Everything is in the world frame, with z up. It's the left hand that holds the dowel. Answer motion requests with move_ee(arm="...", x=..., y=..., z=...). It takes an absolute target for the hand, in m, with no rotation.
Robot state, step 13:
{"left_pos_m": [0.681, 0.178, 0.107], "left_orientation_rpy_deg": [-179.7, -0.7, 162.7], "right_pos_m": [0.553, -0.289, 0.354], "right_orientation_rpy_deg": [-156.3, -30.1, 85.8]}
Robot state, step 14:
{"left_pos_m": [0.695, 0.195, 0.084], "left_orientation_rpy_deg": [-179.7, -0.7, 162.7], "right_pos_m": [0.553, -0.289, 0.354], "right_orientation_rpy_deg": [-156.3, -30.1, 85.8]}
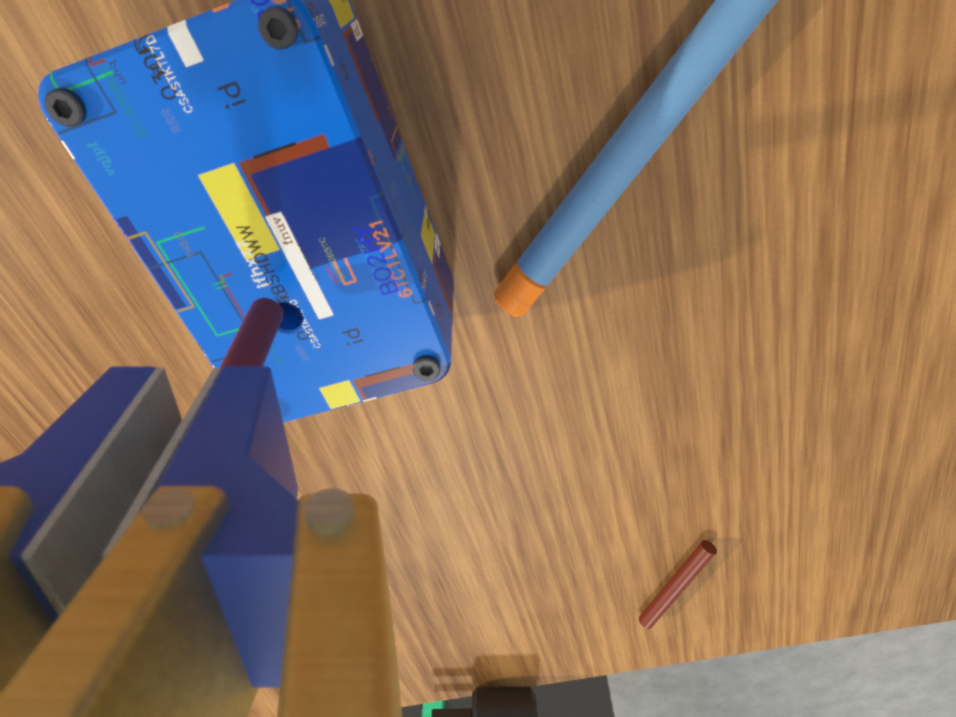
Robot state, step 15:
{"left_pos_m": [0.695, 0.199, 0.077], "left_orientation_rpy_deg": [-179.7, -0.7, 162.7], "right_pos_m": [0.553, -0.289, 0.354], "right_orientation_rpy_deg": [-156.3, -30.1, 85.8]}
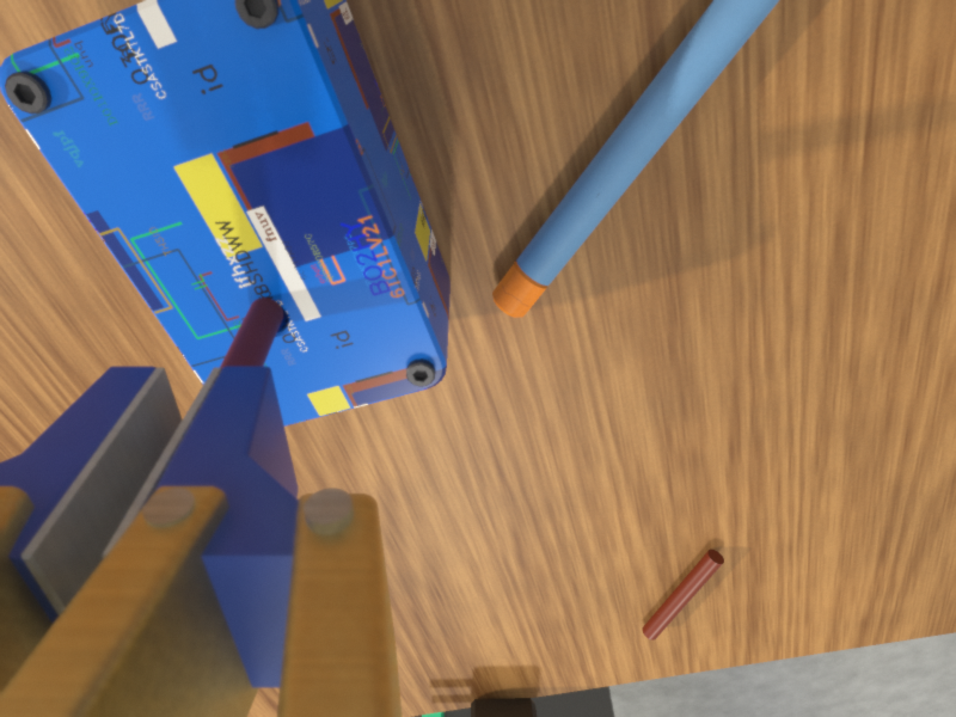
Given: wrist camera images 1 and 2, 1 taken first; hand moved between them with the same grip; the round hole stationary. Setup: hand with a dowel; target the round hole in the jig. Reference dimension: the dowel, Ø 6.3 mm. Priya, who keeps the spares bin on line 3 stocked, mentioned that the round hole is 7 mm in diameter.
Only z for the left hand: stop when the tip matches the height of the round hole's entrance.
move_ee(arm="left", x=0.695, y=0.199, z=0.077)

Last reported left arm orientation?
[-179.7, -0.7, 162.7]

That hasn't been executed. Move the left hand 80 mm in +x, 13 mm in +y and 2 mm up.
move_ee(arm="left", x=0.775, y=0.212, z=0.079)
